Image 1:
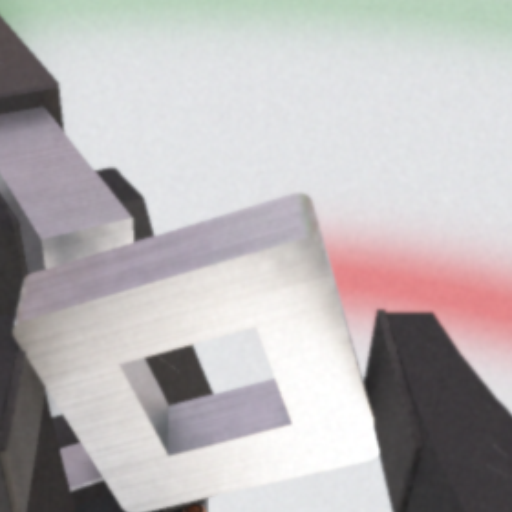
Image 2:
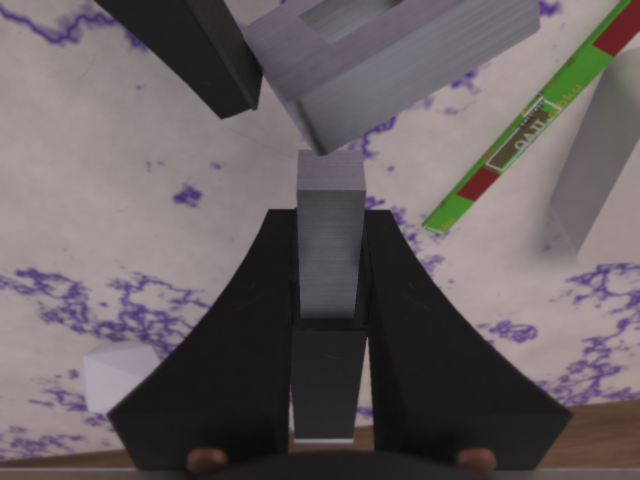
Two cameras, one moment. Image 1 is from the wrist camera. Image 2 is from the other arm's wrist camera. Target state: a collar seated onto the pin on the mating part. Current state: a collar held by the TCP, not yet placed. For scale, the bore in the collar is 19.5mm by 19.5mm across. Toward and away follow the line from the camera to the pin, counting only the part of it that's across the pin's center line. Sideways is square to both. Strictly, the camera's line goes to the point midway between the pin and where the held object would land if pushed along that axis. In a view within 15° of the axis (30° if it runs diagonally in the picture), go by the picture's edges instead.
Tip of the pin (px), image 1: x=91, y=268
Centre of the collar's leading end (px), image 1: x=207, y=345
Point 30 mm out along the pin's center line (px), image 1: x=162, y=373
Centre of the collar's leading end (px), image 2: x=379, y=55
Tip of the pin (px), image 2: x=330, y=168
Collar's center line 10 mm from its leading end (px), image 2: x=361, y=6
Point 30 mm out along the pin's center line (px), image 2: x=334, y=39
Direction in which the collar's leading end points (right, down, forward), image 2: [0.40, 0.63, 0.67]
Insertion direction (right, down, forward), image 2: [-0.01, 0.71, 0.71]
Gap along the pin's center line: 26.9 mm
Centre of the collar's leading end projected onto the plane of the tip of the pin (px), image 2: x=368, y=169
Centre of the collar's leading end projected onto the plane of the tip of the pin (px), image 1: x=139, y=257
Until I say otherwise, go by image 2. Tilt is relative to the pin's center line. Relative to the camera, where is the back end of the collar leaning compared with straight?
Toward the camera
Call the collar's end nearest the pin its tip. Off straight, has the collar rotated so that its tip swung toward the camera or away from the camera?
Away from the camera
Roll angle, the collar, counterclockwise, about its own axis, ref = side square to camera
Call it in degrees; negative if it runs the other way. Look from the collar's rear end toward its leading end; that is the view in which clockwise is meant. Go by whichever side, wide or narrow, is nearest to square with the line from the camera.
+16
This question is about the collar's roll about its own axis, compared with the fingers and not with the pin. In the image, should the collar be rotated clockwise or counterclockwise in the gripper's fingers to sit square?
clockwise
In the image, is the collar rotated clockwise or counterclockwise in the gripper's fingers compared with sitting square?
counterclockwise
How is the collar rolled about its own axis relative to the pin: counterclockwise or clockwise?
Counterclockwise
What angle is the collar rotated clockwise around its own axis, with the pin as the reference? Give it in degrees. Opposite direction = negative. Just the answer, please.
-19
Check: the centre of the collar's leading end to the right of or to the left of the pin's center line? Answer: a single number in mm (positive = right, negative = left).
+8.7
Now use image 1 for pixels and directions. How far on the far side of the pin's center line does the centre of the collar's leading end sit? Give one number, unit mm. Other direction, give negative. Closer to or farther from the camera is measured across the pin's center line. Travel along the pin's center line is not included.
+3.9
